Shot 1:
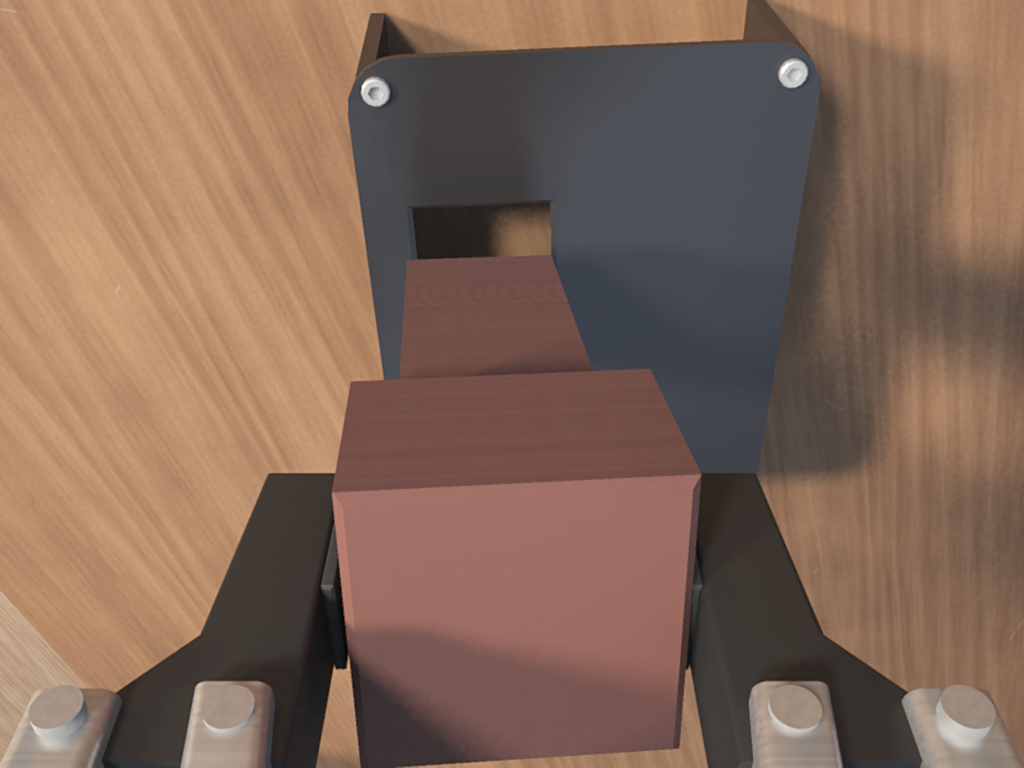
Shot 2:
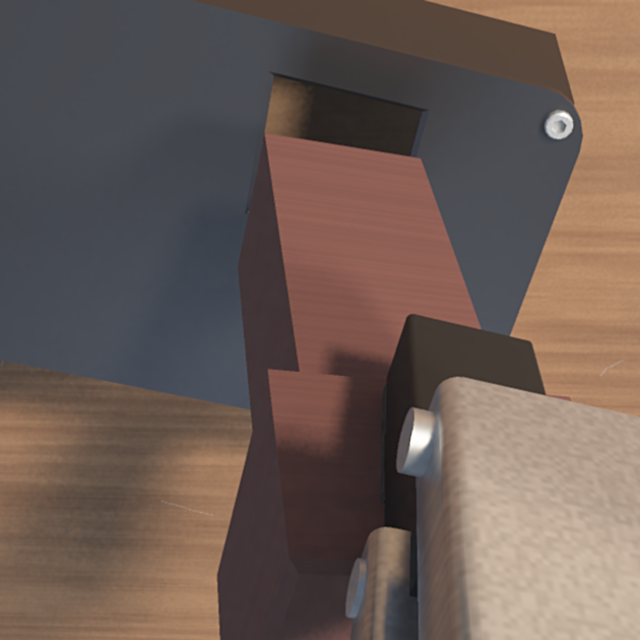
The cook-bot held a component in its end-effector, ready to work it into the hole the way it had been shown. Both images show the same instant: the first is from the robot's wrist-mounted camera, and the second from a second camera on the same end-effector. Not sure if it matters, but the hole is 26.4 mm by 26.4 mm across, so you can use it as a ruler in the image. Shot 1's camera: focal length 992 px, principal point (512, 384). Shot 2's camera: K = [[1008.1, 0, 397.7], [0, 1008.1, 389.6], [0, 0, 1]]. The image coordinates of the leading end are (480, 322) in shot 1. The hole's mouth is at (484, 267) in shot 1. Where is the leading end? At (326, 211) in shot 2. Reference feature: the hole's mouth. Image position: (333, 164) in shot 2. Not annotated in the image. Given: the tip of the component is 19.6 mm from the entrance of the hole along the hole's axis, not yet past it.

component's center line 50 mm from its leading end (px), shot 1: (498, 458)
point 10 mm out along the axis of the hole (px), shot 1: (485, 294)
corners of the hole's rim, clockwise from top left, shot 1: (411, 210), (551, 204), (552, 320), (423, 326)
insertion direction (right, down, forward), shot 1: [-0.04, -0.61, 0.79]
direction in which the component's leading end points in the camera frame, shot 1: [-0.08, -0.42, 0.90]
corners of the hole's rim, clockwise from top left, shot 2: (273, 77), (422, 113), (387, 241), (250, 211)
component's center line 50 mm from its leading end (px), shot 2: (370, 423)
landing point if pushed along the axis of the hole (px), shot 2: (335, 159)
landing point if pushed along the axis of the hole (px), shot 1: (479, 267)
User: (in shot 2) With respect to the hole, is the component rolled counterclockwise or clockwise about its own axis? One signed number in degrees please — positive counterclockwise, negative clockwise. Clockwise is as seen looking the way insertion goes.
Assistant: -2
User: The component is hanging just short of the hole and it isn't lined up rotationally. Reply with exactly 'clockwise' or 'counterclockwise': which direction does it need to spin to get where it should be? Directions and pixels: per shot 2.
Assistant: counterclockwise
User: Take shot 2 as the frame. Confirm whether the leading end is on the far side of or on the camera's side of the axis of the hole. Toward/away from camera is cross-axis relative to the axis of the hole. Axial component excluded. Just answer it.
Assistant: camera's side
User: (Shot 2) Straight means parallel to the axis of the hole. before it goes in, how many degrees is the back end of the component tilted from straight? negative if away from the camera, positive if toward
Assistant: -3°
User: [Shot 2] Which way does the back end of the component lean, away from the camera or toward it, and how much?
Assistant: Away from the camera, 3 degrees.
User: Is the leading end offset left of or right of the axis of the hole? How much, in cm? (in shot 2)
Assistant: right, 0.02 cm
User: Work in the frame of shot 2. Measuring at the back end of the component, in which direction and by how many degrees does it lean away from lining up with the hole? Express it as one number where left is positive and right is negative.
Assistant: -12°
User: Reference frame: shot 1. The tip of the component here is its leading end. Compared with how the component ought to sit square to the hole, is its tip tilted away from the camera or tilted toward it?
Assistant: Away from the camera
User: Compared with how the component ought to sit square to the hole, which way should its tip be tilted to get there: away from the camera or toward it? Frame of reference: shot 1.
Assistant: Toward it
